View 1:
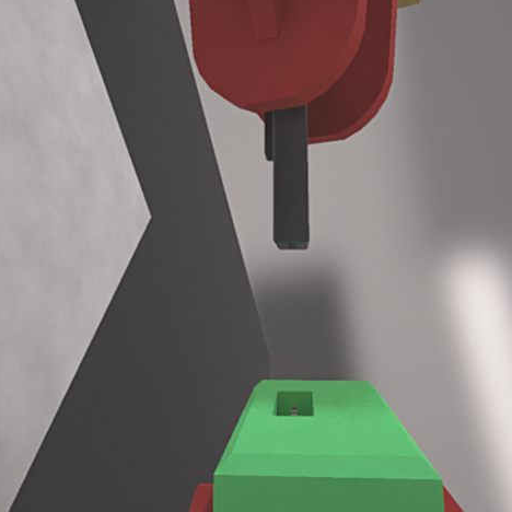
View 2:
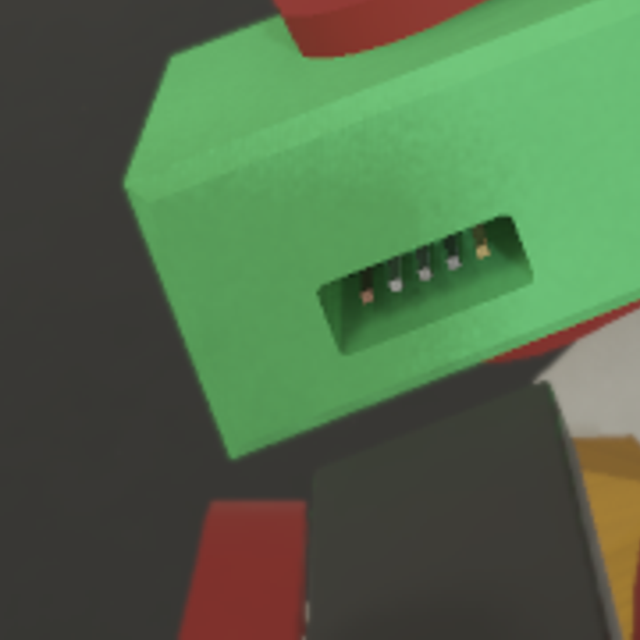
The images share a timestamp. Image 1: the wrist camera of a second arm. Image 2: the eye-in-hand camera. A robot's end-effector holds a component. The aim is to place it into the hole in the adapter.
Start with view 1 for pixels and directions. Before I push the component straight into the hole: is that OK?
Yes. It's lined up and straight, so push it straight in.

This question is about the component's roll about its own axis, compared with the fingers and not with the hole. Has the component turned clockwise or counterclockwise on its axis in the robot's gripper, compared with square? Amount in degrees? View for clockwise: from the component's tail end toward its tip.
22 degrees counterclockwise
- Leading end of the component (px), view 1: [292, 246]
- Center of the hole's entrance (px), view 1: [293, 402]
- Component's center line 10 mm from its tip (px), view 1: [291, 174]
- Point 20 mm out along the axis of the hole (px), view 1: [292, 245]
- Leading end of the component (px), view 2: [445, 461]
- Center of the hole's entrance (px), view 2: [425, 284]
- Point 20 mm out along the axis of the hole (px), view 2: [443, 464]
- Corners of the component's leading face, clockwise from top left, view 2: [311, 468], [548, 374], [578, 455], [342, 548]
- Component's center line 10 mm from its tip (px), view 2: [457, 588]
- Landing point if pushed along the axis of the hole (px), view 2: [428, 284]
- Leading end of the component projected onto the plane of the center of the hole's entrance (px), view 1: [293, 402]
